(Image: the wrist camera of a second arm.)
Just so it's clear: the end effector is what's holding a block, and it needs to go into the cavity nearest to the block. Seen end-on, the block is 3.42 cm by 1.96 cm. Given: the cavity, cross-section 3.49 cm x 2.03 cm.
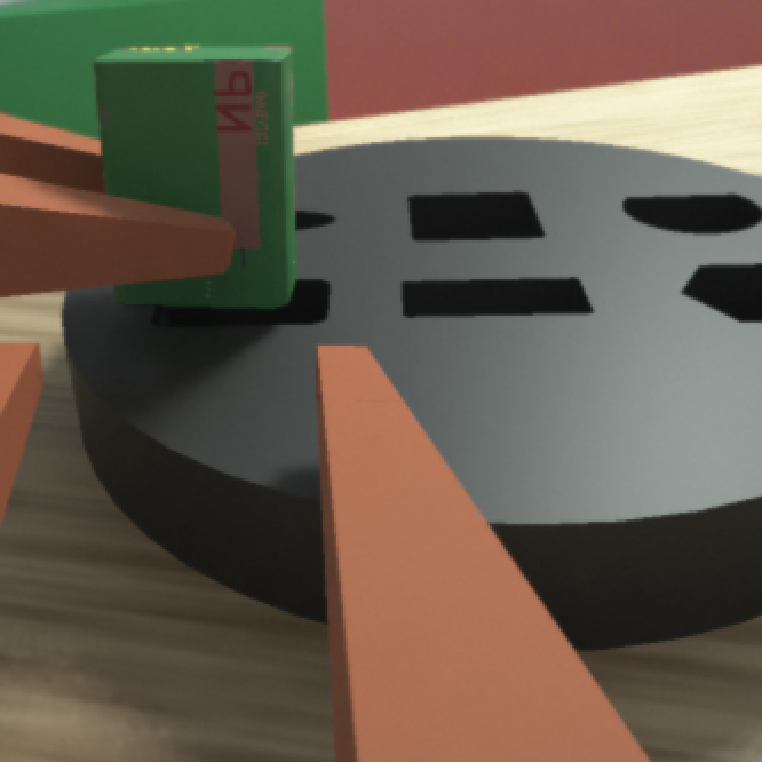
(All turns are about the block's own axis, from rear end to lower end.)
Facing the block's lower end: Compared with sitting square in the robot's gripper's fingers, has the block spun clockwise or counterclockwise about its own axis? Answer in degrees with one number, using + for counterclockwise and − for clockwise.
23
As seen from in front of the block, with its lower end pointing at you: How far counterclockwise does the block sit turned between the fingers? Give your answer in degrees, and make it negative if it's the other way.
23
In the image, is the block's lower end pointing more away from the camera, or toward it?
away
